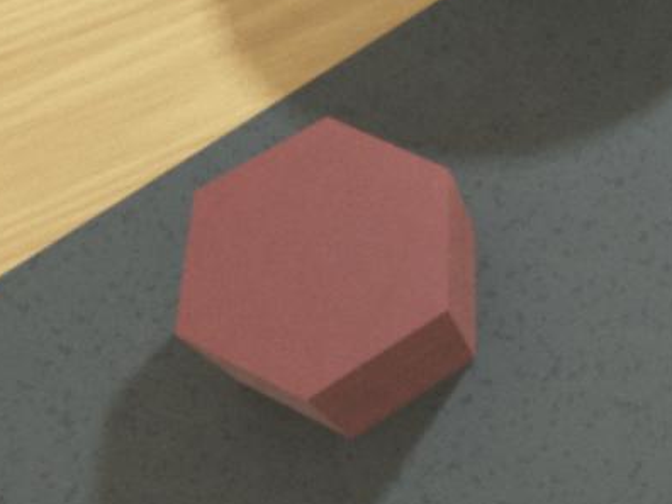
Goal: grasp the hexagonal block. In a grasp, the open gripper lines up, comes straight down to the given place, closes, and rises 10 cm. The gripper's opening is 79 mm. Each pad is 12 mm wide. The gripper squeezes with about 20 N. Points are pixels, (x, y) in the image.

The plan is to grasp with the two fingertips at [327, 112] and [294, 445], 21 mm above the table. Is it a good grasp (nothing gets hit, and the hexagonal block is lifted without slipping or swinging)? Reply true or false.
true
